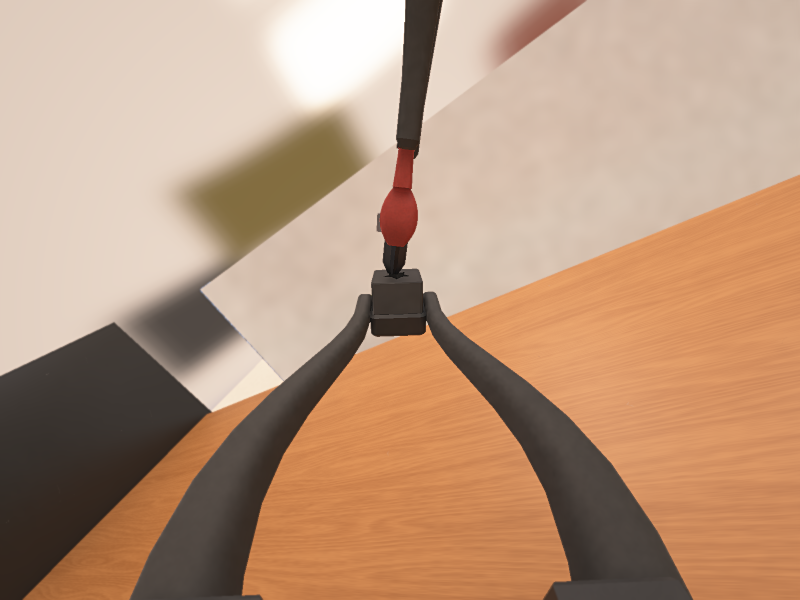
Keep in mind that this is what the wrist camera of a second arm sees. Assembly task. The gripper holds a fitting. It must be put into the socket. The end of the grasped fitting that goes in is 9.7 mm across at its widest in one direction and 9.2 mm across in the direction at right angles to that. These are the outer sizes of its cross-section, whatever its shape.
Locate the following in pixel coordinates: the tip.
[392, 273]

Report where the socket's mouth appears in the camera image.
[396, 275]

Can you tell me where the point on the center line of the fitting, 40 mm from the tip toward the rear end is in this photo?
[403, 171]

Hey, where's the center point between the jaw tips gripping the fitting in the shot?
[407, 153]

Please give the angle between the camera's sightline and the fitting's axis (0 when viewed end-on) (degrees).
75 degrees

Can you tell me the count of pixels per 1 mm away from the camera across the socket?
0.6

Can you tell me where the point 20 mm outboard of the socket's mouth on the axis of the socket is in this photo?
[395, 227]

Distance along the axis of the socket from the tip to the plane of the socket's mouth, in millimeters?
0.9 mm

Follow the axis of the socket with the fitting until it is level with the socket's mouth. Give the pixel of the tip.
[392, 275]

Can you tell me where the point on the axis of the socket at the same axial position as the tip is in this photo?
[396, 273]

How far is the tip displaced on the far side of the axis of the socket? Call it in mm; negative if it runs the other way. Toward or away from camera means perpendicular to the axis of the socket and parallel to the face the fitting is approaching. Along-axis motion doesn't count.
0.0

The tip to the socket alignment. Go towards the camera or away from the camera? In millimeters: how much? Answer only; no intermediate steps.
0.0 mm

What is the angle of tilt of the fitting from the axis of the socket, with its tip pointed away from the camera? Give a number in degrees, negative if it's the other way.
0

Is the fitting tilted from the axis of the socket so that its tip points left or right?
left

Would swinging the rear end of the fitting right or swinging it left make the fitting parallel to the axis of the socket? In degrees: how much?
left, 8 degrees

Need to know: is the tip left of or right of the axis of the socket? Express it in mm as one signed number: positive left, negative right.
1.7

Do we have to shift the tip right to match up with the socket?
yes
